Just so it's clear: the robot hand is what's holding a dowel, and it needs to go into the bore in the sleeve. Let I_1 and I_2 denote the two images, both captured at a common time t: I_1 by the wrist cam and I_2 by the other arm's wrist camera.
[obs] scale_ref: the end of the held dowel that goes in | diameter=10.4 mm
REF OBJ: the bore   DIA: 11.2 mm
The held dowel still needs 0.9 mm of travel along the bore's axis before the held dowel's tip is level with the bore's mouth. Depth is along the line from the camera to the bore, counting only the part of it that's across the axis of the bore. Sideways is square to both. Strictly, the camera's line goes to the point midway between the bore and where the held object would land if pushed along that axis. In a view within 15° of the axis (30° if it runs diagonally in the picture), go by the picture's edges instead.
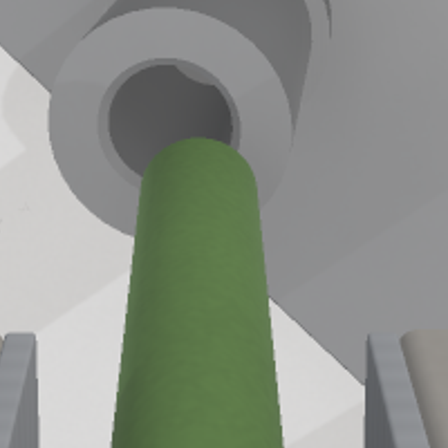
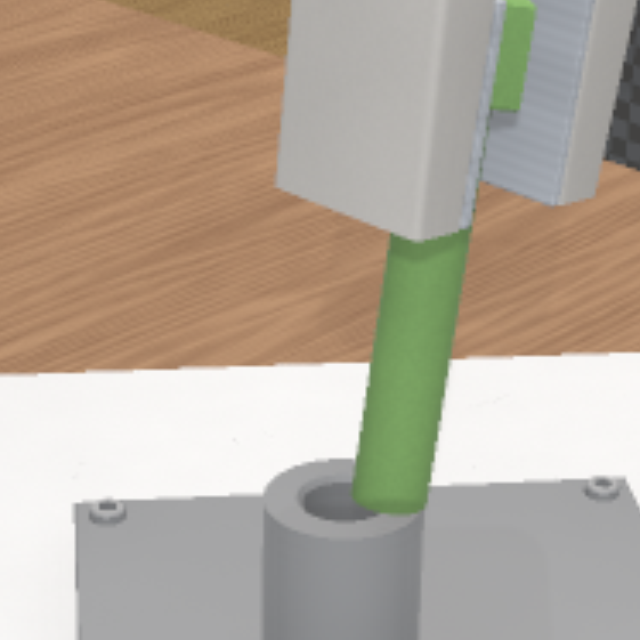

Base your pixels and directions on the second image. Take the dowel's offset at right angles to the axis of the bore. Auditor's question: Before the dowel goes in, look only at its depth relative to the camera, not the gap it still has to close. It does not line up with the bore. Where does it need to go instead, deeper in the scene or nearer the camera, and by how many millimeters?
Deeper in the scene, 1.3 mm

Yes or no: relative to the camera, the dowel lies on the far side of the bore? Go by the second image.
No

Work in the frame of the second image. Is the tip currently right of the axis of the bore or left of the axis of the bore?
Right

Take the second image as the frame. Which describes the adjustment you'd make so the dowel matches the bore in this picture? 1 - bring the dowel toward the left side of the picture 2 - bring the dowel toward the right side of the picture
1

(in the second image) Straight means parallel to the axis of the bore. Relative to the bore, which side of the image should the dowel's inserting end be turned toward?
Right

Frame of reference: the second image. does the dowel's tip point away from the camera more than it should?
no
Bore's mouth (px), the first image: (168, 128)
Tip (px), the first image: (198, 193)
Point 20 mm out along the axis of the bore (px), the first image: (124, 216)
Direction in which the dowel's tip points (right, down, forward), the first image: [0.00, -0.21, 0.98]
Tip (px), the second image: (389, 497)
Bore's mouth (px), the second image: (343, 497)
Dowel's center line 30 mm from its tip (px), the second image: (421, 290)
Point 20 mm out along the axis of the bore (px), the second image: (347, 365)
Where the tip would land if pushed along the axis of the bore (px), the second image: (388, 503)
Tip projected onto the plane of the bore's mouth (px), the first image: (200, 189)
